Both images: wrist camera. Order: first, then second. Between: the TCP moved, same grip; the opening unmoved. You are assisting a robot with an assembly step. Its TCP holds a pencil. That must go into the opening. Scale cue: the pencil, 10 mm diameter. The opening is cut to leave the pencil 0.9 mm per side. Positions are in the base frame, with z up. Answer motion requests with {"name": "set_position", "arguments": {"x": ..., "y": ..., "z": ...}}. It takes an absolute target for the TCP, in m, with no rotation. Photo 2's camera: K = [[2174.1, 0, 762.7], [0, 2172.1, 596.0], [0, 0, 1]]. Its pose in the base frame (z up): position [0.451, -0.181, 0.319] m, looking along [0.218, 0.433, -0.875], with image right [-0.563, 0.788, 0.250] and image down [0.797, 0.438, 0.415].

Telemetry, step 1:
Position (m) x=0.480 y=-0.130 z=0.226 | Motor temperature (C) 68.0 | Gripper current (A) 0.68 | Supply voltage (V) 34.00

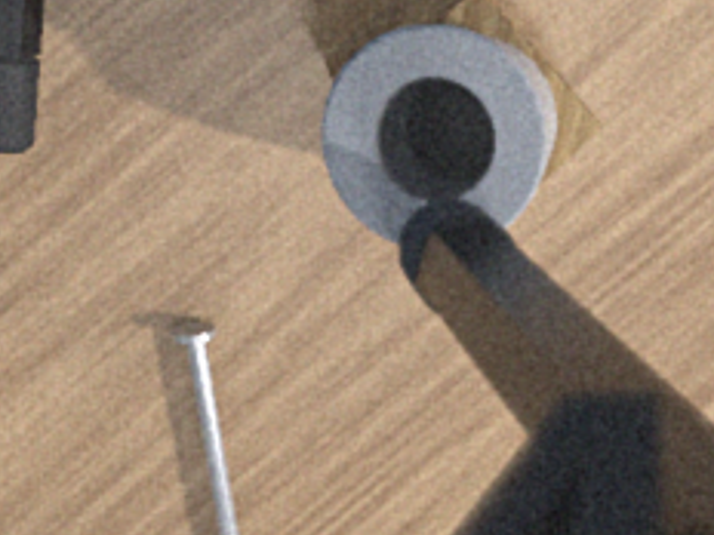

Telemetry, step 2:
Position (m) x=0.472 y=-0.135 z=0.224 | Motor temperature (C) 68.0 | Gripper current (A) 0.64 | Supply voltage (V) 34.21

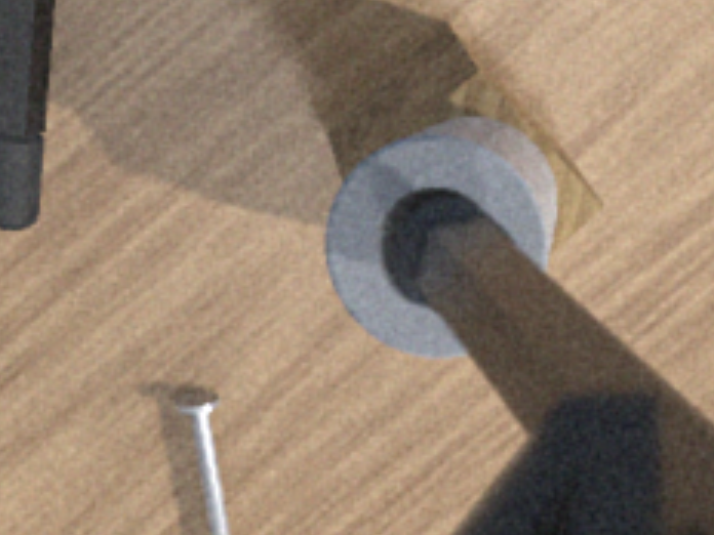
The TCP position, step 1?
x=0.480 y=-0.130 z=0.226

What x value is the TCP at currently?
0.472 m
